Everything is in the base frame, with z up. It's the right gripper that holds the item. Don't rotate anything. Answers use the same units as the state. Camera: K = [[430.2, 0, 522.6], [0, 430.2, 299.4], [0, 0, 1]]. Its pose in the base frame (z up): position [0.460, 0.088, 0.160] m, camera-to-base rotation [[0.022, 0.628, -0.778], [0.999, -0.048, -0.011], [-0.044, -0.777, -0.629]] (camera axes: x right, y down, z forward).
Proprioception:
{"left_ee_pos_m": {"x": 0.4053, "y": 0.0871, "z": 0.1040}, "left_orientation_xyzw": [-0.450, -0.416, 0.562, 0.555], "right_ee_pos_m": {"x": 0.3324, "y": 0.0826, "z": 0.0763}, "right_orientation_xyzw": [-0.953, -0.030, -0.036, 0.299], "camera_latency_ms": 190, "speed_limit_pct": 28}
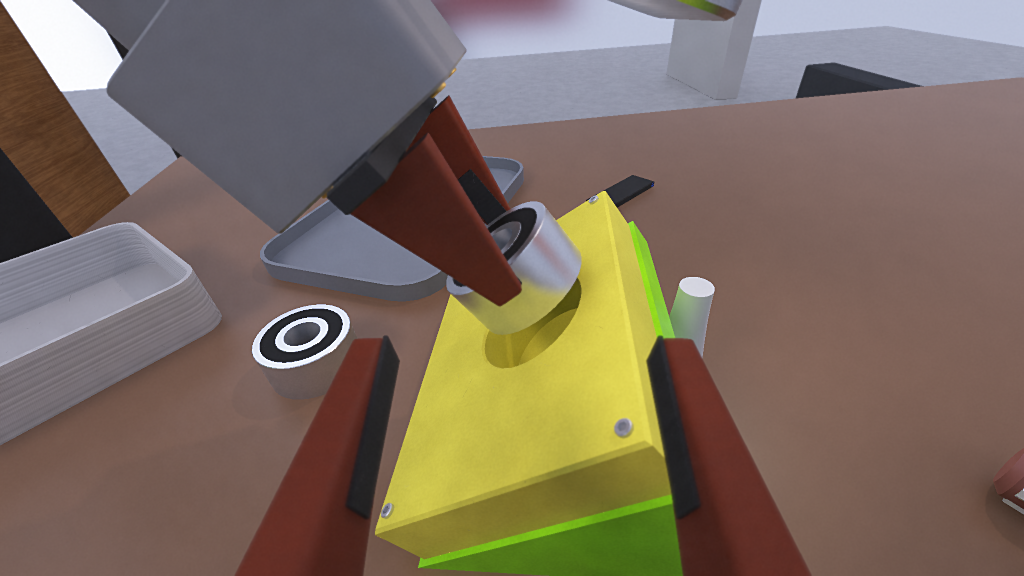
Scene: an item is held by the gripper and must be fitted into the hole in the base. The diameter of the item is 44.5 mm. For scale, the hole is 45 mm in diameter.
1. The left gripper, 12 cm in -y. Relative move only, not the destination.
{"x": 0.0000, "y": -0.1200, "z": 0.0000}
